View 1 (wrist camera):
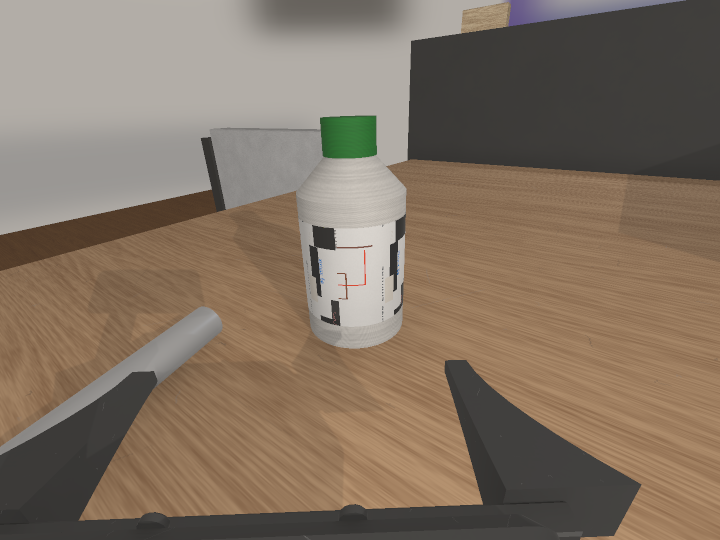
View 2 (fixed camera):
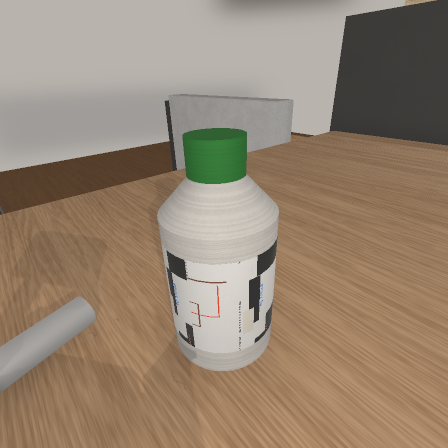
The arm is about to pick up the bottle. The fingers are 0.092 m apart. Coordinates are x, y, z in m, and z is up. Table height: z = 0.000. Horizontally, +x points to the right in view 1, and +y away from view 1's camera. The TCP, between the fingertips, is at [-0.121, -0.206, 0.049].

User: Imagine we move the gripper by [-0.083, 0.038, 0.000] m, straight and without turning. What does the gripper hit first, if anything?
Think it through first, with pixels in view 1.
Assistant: Path of the gripper's tip: [300, 370] to [118, 311]
Height above the table: 0.049 m to 0.049 m
Nothing is in the way.
Answer: Nothing

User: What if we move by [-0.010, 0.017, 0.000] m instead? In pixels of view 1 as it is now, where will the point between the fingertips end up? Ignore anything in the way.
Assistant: [279, 338]

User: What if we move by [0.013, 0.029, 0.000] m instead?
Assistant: [346, 318]

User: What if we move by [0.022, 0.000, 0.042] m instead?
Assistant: [368, 246]

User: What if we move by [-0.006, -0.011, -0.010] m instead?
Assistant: [278, 422]
